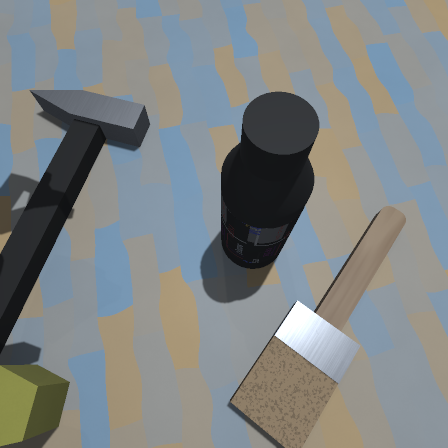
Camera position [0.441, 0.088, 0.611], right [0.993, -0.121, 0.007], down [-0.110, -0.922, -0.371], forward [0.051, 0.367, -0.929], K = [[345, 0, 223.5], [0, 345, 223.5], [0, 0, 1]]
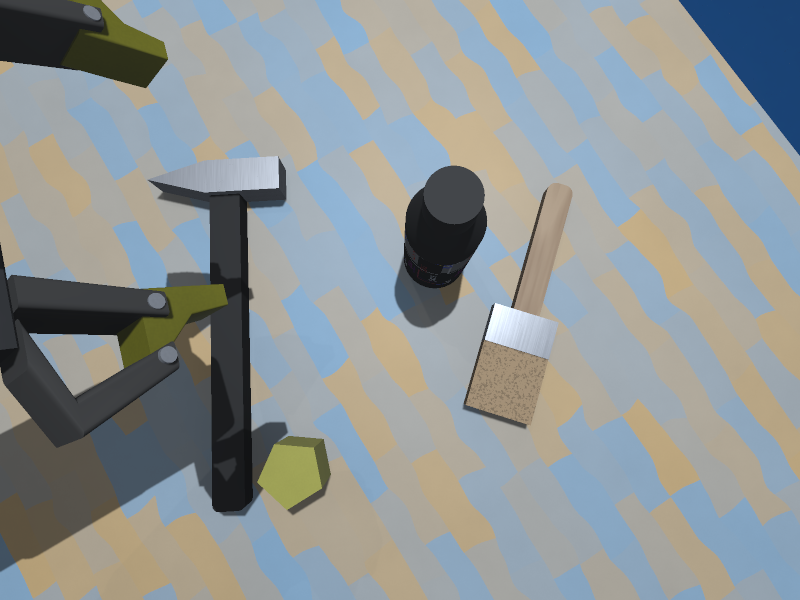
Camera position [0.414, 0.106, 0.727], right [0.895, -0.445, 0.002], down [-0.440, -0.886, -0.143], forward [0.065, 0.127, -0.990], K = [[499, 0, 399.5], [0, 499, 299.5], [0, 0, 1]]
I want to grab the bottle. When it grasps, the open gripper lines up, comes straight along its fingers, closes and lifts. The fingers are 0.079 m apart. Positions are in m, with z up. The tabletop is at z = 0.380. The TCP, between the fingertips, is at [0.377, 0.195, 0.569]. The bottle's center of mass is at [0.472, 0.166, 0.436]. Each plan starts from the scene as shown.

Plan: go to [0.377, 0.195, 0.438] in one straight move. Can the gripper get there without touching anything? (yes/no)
yes

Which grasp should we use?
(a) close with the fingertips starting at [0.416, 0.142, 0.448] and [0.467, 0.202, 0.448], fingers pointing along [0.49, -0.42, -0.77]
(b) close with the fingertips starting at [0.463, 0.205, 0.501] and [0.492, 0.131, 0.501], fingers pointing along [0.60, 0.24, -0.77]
(b)

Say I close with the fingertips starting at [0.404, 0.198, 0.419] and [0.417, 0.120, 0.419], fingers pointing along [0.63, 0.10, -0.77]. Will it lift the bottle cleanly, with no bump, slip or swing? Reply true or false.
false

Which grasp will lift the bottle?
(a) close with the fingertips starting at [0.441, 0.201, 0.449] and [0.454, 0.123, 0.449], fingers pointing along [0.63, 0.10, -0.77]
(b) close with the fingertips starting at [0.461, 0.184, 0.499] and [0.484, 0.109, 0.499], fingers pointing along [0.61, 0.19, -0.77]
(b)

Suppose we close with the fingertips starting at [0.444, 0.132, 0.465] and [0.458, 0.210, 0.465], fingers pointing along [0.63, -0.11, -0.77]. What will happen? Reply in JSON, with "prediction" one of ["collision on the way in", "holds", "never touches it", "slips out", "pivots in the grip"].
{"prediction": "slips out"}

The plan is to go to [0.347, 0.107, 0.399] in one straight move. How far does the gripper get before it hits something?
About 0.163 m

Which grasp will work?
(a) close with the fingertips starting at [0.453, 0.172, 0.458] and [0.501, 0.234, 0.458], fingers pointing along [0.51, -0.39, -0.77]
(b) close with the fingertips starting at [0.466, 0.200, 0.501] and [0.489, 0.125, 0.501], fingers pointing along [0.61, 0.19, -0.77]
(b)

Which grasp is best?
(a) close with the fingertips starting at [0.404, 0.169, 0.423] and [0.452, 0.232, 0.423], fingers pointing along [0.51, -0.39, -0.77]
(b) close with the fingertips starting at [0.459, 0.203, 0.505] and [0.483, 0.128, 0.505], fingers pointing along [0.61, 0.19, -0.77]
(b)

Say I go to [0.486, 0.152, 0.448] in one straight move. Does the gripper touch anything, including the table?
Yes.
